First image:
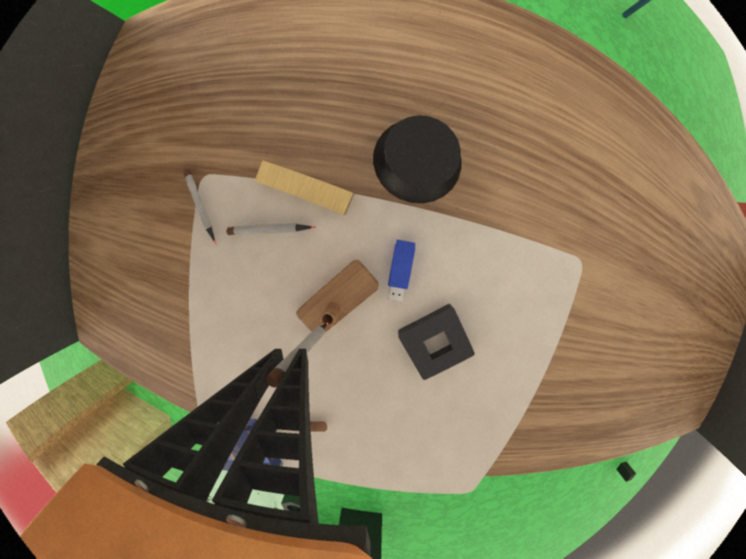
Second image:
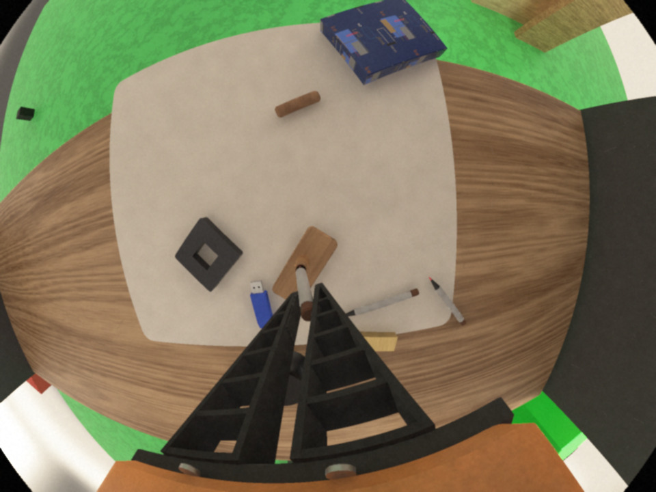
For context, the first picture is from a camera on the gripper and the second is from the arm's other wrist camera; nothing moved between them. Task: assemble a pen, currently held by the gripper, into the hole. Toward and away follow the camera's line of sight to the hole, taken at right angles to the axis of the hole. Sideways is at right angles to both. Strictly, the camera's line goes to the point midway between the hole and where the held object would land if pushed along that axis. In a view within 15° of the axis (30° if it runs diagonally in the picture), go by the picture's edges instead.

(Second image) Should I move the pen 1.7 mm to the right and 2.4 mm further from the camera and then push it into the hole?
No. Tilt the pen's rear end 7° to the left and 3° further from the camera, pivoting on its leading end. Then make that move, and guide it straight in.

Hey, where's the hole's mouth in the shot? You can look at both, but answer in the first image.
(327, 319)

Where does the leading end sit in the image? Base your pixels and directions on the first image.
(327, 323)

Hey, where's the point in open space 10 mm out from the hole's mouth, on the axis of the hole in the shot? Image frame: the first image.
(324, 324)

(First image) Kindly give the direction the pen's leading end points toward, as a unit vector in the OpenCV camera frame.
[0.17, -0.19, 0.97]

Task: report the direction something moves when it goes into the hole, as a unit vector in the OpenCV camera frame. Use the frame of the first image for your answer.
[0.04, -0.21, 0.98]

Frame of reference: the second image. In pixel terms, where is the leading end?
(299, 266)

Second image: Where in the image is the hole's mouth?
(301, 269)

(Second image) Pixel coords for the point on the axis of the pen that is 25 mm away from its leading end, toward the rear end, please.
(301, 275)

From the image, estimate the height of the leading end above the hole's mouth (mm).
0.2

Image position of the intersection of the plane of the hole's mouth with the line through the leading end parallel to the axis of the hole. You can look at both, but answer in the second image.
(299, 266)

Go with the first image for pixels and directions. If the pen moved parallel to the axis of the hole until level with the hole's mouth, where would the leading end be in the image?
(327, 323)

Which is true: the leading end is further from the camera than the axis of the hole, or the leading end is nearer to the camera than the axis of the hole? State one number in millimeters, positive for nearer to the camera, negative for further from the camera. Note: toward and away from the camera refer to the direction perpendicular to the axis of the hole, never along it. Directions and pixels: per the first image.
-2.5

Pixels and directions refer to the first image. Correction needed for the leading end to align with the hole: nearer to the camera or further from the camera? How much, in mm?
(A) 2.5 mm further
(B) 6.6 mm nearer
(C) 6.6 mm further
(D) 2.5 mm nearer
D
